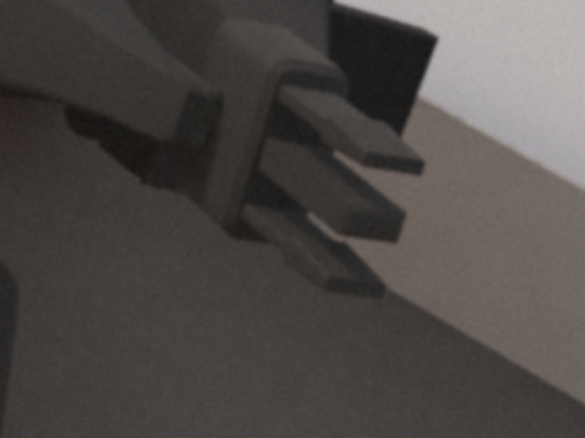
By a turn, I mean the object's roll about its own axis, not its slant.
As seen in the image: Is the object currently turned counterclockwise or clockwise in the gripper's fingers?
Counterclockwise

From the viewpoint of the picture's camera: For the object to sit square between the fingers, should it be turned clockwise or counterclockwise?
Clockwise

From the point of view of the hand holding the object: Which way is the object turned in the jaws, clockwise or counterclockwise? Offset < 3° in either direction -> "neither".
Clockwise

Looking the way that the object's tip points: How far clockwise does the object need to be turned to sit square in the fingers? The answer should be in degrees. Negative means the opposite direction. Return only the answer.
-5
